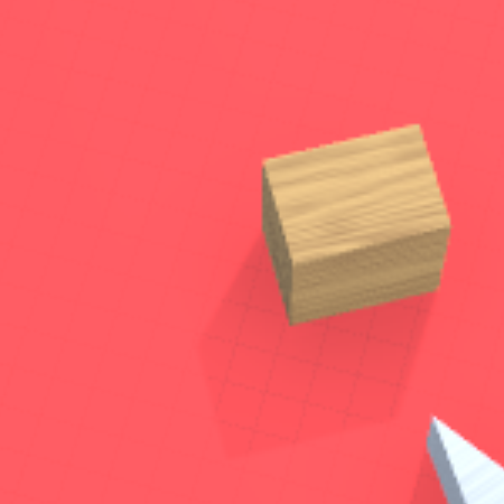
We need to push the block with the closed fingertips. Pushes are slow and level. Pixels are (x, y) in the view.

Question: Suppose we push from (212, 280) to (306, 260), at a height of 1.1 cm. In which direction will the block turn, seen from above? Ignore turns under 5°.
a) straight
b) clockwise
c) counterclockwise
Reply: a
